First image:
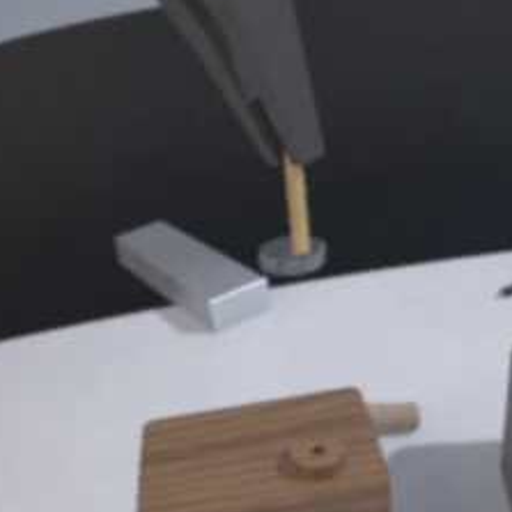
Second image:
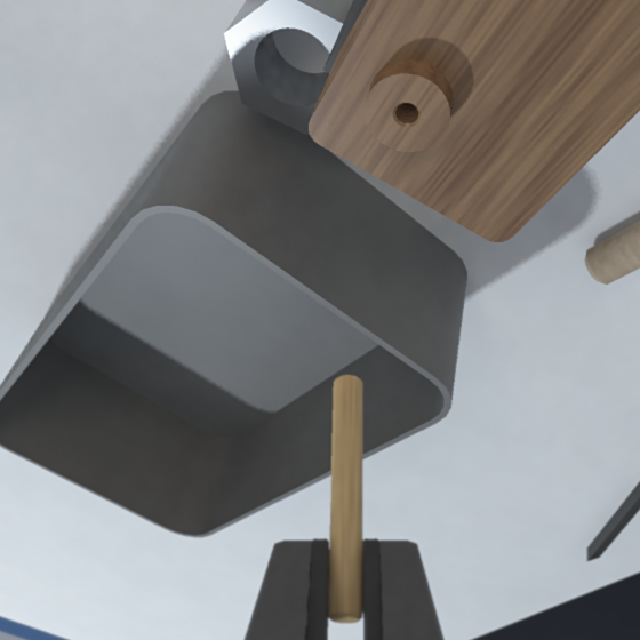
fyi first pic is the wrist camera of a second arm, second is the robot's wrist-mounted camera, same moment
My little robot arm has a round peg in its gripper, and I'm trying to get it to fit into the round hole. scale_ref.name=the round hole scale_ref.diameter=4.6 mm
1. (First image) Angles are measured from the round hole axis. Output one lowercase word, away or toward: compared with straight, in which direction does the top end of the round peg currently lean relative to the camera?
away
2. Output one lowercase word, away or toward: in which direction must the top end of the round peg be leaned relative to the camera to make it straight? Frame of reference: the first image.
toward
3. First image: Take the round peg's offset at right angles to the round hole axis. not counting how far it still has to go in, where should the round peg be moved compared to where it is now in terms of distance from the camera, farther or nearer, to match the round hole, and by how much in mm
nearer, 2.5 mm
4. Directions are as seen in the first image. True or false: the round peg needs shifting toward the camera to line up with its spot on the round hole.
True
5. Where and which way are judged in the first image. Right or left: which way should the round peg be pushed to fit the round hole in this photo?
It should be pushed to the left.
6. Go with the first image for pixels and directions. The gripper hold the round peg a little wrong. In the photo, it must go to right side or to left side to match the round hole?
Left side
